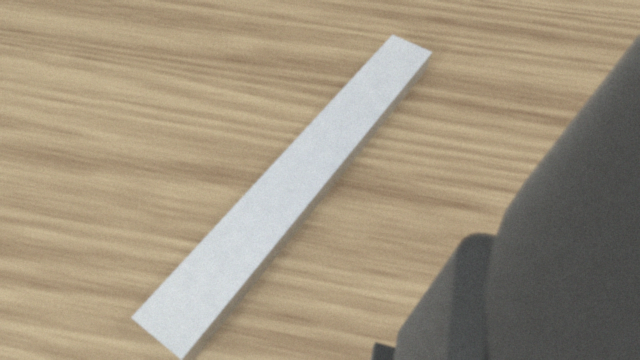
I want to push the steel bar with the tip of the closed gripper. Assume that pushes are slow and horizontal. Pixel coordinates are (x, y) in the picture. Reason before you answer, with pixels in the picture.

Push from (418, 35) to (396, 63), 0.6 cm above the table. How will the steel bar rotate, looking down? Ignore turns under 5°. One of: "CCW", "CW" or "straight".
Center of mass: (312, 164)
Looking along the push, its line passes 0.1 cm left of the center of mass.
That leaves almost no lever to turn it.
Answer: straight
